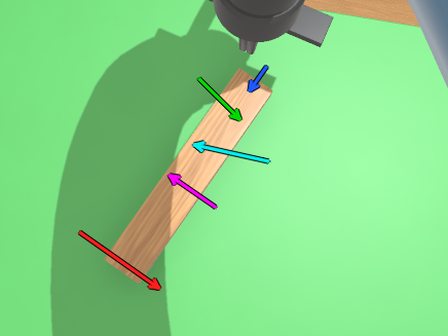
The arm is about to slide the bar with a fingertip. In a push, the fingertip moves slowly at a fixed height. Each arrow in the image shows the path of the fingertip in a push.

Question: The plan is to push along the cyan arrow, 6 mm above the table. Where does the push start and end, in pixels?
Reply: From (268, 161) to (194, 144)

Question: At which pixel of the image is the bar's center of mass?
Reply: (189, 175)

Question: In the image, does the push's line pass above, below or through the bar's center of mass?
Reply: Above it

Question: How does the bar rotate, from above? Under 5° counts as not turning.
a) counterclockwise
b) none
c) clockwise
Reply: a
